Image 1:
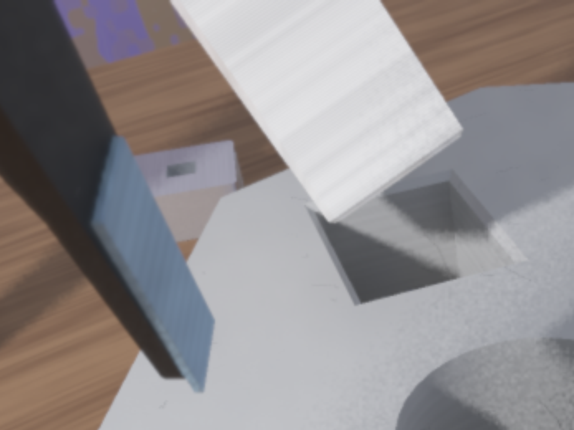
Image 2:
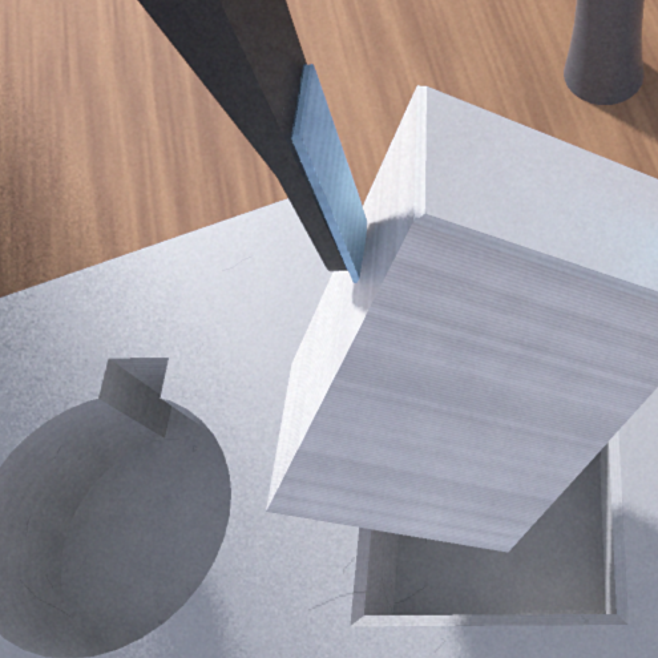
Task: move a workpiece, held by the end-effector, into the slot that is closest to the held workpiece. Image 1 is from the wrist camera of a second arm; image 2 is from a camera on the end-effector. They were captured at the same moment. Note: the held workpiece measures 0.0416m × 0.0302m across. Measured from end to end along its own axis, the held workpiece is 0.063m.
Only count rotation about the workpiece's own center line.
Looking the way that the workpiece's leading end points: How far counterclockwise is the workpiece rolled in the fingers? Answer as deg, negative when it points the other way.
+5

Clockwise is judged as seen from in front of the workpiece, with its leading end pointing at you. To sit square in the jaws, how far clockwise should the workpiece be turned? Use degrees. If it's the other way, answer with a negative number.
-5
